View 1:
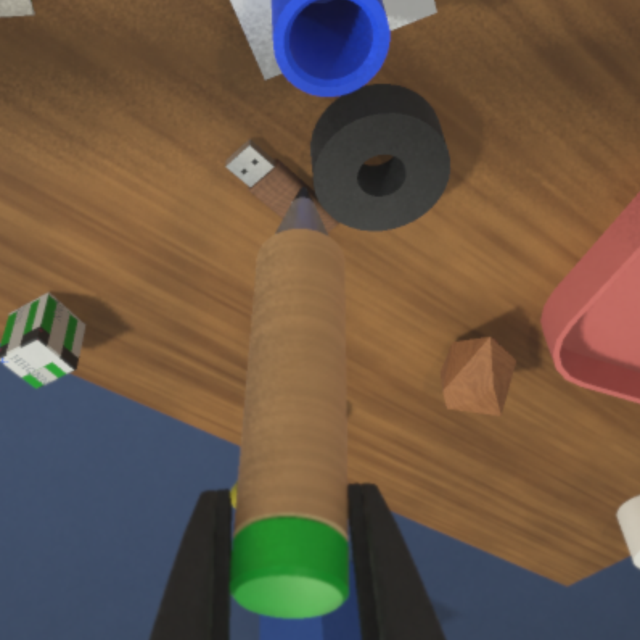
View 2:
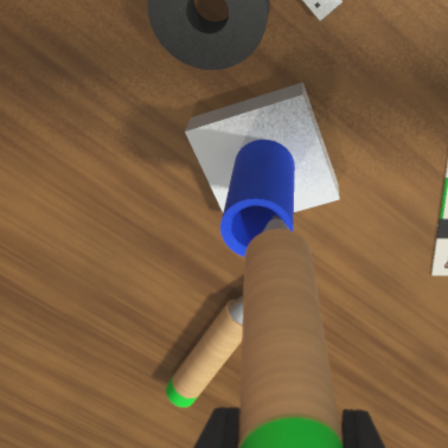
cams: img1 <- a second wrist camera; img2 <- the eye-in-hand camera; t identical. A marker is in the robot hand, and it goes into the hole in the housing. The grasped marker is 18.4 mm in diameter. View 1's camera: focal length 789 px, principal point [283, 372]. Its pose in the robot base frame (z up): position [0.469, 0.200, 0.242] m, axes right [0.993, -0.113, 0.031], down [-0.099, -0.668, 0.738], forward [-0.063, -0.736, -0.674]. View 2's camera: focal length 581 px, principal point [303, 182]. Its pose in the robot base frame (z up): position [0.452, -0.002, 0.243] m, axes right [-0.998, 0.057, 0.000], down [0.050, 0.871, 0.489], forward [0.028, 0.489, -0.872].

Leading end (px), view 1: [303, 190]
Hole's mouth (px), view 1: [331, 42]
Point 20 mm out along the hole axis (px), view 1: [338, 85]
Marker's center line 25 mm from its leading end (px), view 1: [300, 268]
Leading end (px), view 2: [275, 217]
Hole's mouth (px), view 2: [256, 229]
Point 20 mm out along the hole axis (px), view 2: [252, 263]
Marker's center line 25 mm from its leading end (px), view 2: [278, 261]
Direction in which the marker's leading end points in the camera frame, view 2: [-0.07, -0.42, 0.90]
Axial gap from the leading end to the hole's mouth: 26 mm
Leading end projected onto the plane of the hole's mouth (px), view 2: [278, 178]
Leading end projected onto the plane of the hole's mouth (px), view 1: [298, 130]
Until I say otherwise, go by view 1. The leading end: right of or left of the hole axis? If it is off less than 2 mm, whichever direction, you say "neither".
Left
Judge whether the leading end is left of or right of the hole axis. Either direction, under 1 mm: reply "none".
Left
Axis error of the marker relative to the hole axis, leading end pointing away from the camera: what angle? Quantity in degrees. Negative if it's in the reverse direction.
-3.8
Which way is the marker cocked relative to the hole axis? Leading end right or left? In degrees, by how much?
4.6° right
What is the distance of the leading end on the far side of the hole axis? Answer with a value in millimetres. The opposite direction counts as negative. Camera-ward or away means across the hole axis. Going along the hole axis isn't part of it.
21
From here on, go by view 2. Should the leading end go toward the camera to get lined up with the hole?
No
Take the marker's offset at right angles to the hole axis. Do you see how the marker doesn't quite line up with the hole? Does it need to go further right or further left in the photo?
It needs to go further left.
